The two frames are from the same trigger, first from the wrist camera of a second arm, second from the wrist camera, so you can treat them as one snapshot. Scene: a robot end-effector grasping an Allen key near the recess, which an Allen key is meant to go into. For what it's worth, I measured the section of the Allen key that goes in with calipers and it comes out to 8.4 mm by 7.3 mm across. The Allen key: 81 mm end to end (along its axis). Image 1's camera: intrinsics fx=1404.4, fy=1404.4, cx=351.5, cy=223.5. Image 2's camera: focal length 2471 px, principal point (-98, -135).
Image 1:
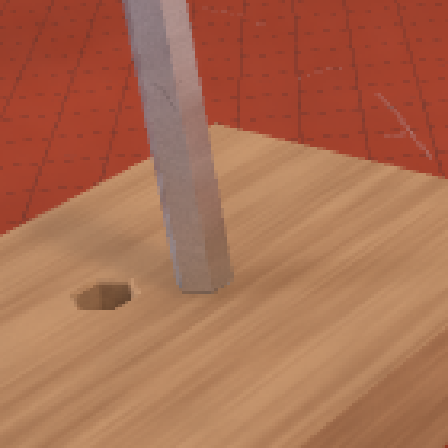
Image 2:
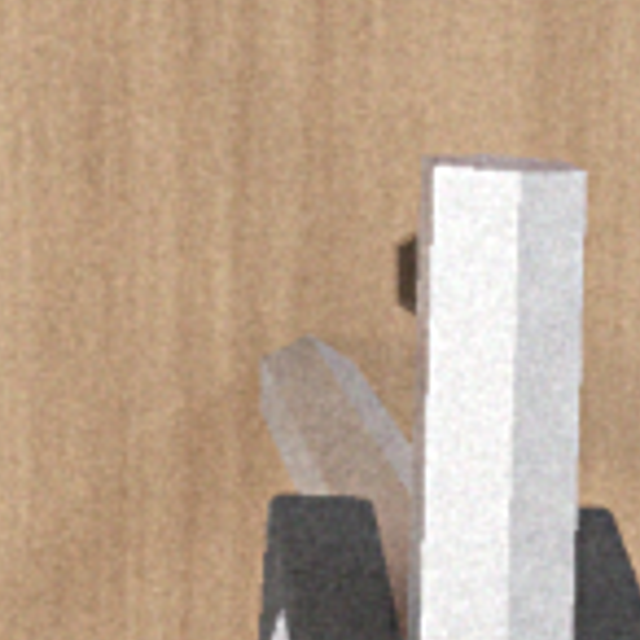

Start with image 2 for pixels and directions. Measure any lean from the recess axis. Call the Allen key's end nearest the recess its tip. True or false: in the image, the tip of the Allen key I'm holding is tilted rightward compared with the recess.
False

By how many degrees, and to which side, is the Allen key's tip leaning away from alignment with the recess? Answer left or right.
3 degrees, left

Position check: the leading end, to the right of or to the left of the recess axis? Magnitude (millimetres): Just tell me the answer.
left, 11.2 mm

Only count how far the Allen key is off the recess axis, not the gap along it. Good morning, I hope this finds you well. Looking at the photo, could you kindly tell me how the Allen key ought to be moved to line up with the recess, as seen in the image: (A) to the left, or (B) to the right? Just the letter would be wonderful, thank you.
B

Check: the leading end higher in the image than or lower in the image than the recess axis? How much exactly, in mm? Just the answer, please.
lower, 8.6 mm

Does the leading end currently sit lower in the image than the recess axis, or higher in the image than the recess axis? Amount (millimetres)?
lower, 8.6 mm
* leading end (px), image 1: (205, 283)
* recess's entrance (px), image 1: (105, 293)
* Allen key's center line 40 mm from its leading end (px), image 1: (154, 5)
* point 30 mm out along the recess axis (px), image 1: (68, 92)
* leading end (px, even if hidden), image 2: (305, 384)
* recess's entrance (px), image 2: (446, 278)
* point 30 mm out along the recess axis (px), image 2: (499, 349)
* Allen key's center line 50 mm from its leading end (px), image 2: (402, 556)
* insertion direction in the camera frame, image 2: [0.10, 0.01, 1.00]
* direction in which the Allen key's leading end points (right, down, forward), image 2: [0.05, 0.00, 1.00]
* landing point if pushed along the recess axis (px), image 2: (305, 383)
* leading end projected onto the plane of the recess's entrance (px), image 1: (205, 285)
